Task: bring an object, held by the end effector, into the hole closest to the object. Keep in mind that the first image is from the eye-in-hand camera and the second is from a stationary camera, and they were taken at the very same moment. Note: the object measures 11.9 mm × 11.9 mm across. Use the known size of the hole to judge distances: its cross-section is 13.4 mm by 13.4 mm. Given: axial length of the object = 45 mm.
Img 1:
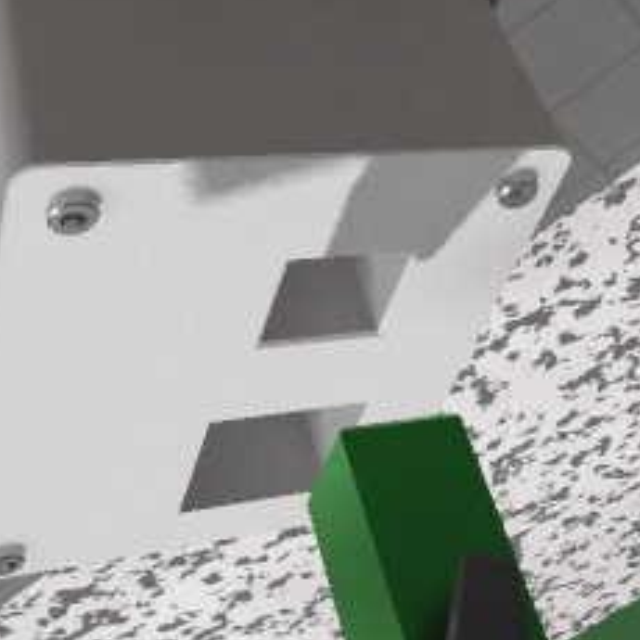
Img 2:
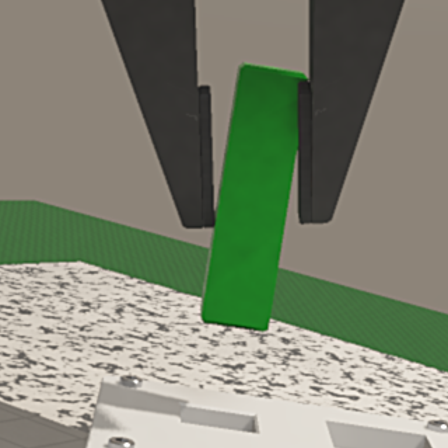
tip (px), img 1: (380, 451)
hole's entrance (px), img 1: (336, 300)
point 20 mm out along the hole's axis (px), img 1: (395, 477)
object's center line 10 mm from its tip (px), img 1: (414, 554)
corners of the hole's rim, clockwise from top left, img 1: (289, 263), (414, 253), (378, 333), (259, 346)
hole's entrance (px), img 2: (218, 417)
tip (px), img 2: (233, 322)
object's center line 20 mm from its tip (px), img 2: (250, 210)
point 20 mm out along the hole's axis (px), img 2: (235, 306)
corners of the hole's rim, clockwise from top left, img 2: (181, 402), (254, 413), (257, 432), (180, 421)
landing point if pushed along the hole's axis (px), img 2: (218, 418)
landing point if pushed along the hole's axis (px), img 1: (330, 300)

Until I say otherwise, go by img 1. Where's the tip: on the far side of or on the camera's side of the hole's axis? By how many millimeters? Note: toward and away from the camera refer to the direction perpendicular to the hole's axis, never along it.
0 mm

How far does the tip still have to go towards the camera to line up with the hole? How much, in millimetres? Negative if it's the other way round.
0
